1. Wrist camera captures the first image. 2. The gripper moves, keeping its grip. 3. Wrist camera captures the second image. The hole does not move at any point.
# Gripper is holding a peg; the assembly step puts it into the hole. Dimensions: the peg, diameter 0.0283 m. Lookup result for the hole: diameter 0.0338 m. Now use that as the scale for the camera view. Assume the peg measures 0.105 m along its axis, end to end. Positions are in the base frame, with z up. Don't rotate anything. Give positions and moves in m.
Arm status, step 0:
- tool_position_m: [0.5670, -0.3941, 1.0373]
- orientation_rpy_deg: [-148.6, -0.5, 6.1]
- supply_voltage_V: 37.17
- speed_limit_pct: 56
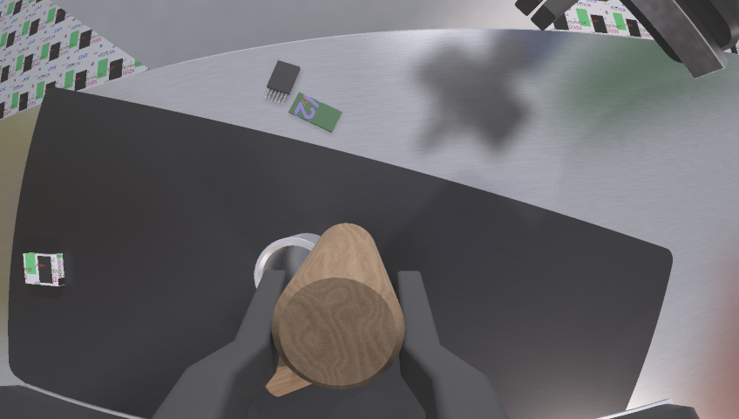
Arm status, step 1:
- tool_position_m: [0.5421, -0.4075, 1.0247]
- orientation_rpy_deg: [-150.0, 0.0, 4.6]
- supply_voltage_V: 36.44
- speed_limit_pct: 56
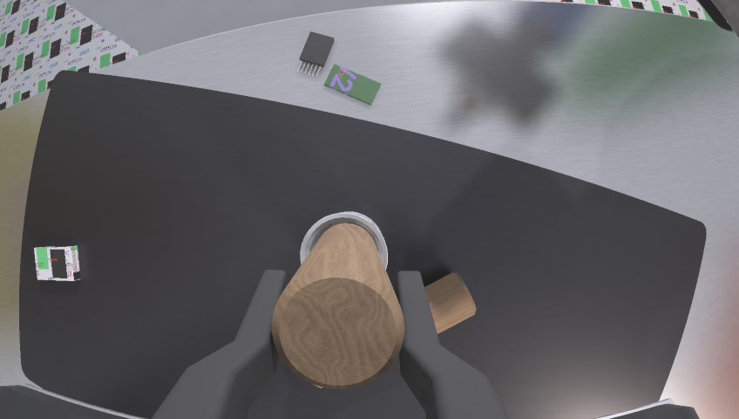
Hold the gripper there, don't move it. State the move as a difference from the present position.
[0.0000, 0.0000, 0.0000]
